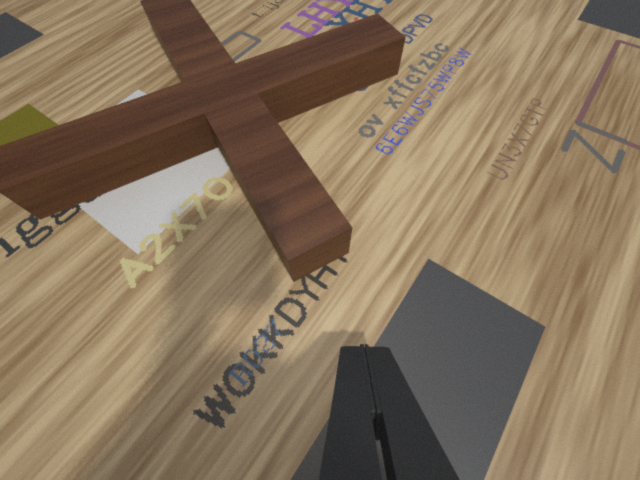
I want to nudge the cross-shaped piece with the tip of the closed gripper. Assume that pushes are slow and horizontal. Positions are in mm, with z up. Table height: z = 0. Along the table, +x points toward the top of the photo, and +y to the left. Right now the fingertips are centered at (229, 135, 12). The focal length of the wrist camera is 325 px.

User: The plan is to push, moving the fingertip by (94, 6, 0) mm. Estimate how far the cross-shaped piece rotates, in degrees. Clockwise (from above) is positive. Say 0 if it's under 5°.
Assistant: -23
